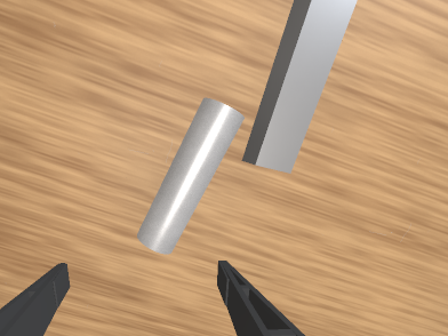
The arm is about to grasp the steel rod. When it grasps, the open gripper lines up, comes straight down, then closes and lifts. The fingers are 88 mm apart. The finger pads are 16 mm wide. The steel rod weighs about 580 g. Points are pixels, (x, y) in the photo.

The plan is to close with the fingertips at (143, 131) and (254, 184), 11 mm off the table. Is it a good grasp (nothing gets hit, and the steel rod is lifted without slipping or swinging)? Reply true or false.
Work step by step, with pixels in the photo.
Way in: clear.
The fingers overlap it by 18 mm from their tips.
Width at the pads: 29 mm
Once gripped, the pads press on it head-on.
Weight: about 580 g
Center of mass: (186, 180), 18 mm horizontally from the middle of where it's gripped
The pads can hold that.
Answer: true
